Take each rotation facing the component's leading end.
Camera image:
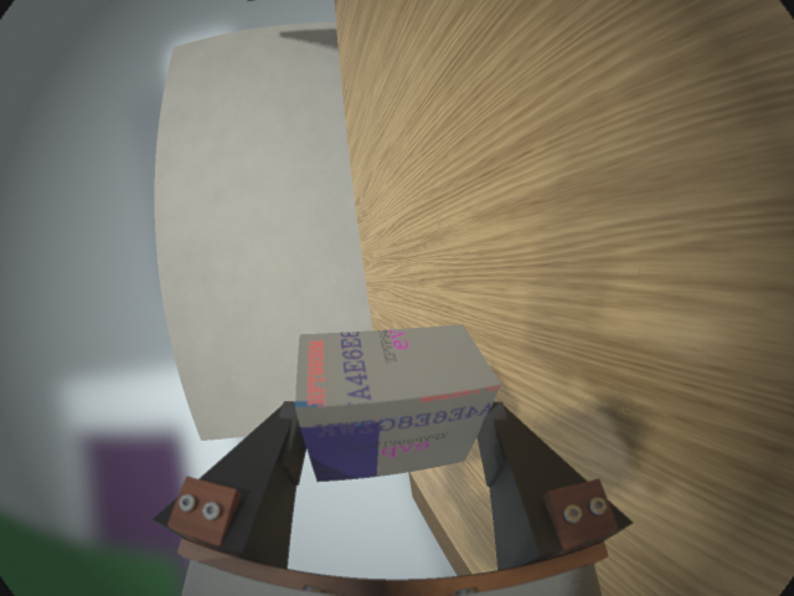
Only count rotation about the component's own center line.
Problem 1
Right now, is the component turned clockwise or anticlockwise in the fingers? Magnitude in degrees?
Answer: Anticlockwise, 4°
